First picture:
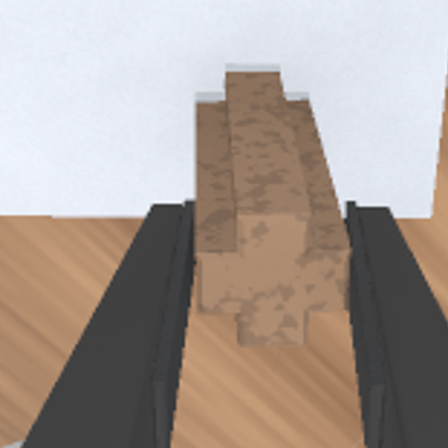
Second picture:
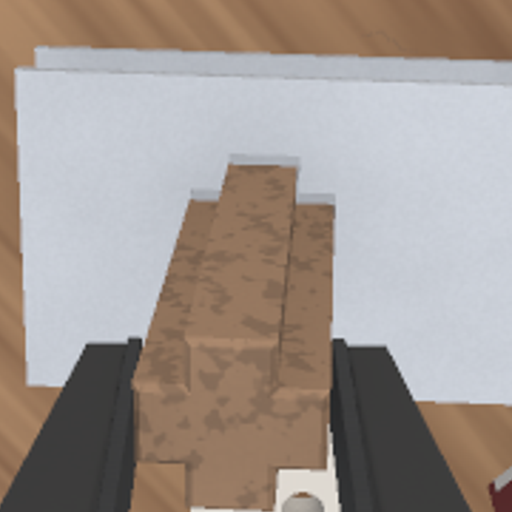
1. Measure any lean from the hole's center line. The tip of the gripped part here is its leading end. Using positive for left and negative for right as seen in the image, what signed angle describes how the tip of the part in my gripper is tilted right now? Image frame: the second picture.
-2°

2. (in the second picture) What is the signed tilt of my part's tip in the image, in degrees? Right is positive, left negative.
2°

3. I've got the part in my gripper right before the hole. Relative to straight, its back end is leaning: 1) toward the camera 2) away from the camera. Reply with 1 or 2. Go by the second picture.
2

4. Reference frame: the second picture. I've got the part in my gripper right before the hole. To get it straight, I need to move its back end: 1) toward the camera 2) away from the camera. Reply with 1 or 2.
1

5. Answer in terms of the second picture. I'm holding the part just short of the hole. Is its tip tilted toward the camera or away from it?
Toward the camera.
